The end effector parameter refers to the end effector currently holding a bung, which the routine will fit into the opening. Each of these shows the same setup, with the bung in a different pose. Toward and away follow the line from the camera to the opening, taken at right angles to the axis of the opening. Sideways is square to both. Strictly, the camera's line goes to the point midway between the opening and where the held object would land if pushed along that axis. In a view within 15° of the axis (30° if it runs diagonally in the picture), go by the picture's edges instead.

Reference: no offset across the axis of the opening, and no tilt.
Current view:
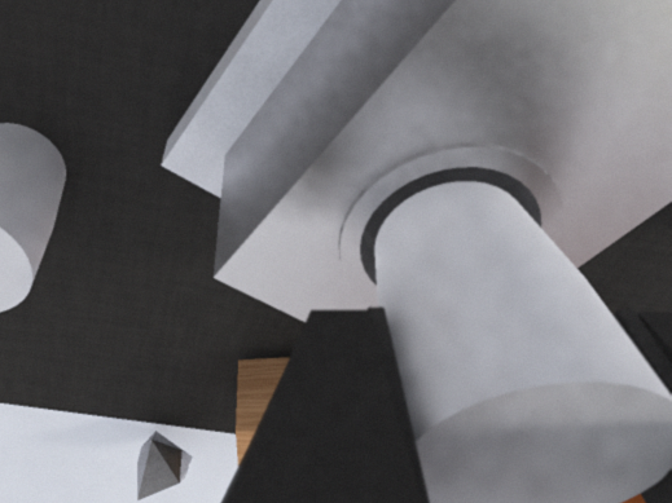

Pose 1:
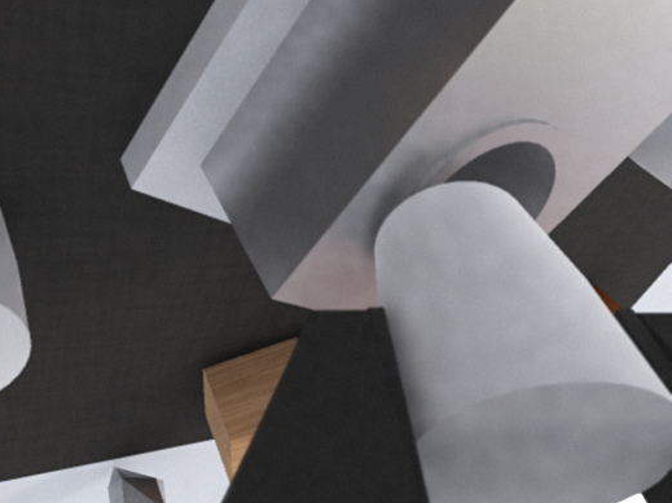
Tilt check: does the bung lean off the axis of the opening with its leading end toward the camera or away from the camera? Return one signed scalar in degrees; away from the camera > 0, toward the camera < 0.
16.9
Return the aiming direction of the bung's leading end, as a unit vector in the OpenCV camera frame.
[0.00, -0.63, 0.77]

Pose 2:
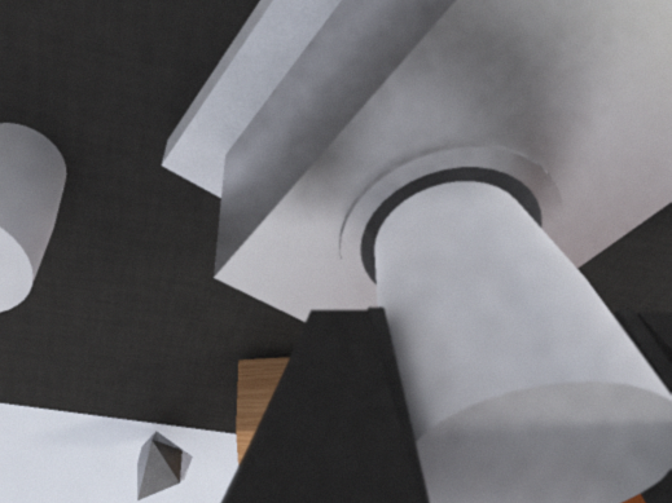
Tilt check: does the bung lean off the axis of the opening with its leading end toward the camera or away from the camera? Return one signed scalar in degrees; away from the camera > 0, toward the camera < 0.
0.0
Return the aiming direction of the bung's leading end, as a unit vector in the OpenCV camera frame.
[0.00, -0.63, 0.77]

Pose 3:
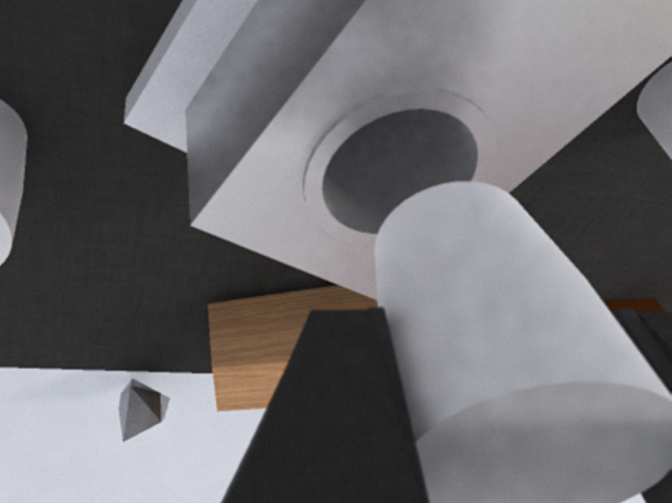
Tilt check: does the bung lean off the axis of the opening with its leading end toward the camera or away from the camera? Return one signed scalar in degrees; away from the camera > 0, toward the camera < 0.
7.9
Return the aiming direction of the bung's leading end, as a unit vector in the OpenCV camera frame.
[0.00, -0.63, 0.77]

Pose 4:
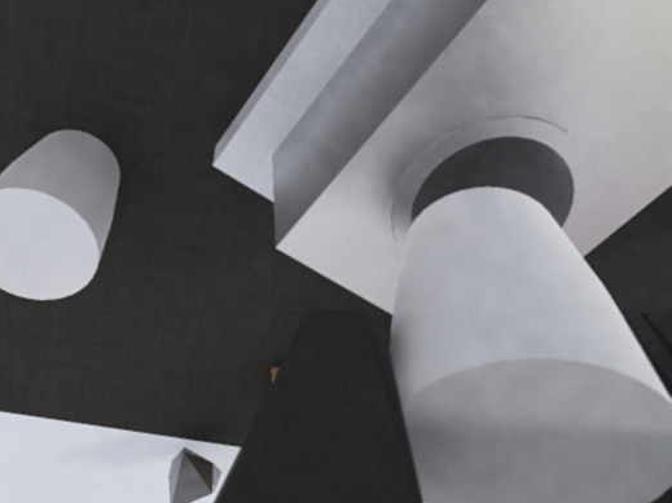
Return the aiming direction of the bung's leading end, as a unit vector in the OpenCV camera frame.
[0.18, -0.57, 0.81]

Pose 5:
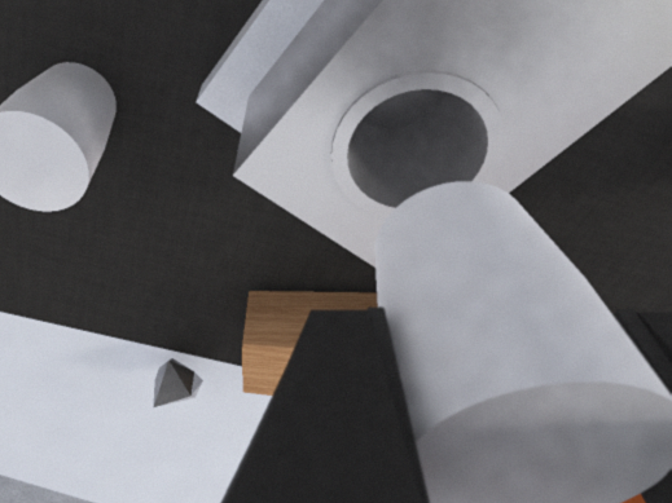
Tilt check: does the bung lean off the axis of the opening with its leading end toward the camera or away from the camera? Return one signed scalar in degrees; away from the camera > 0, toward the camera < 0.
-1.8
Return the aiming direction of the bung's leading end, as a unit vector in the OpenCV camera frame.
[0.00, -0.63, 0.77]
